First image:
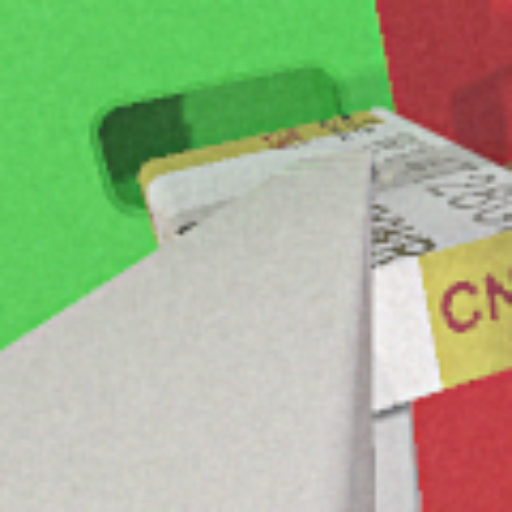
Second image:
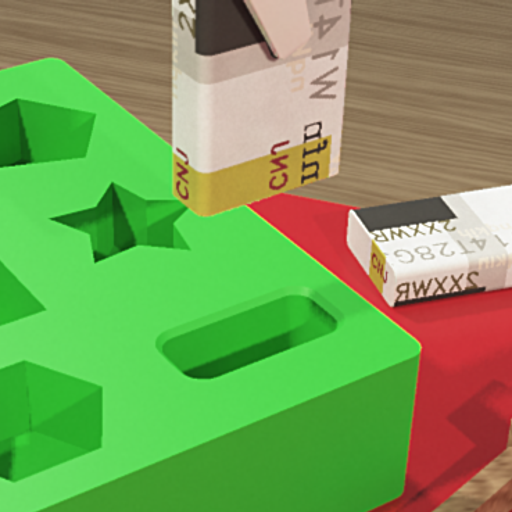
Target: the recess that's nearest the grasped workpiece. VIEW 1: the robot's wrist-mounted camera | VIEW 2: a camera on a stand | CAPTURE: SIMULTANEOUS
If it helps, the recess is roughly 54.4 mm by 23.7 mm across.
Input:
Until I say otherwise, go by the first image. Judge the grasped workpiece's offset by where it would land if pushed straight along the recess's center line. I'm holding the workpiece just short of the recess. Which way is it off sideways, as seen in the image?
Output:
Right.
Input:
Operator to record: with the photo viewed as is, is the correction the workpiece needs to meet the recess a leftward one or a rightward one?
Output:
Leftward
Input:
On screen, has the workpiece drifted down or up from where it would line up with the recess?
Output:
Up
